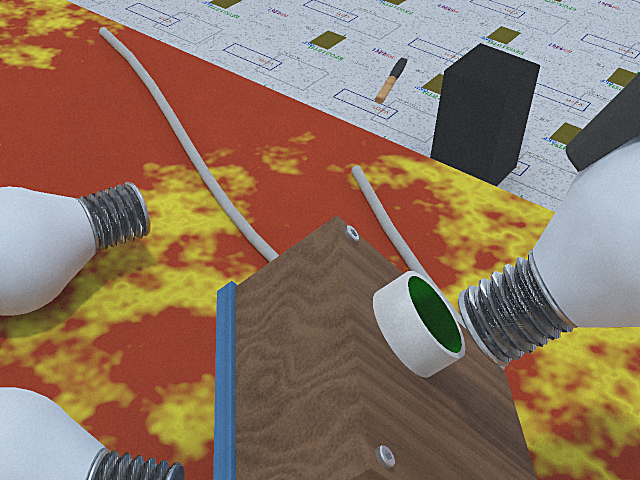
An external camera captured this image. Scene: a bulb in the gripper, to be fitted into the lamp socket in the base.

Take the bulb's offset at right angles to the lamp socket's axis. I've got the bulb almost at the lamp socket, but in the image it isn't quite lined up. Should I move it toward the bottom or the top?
top
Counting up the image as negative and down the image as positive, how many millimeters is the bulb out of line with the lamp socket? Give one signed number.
+11 mm
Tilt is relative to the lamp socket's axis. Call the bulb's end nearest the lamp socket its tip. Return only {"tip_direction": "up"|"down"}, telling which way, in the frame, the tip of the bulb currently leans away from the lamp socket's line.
{"tip_direction": "up"}
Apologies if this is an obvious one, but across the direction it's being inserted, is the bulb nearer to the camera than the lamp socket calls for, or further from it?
nearer
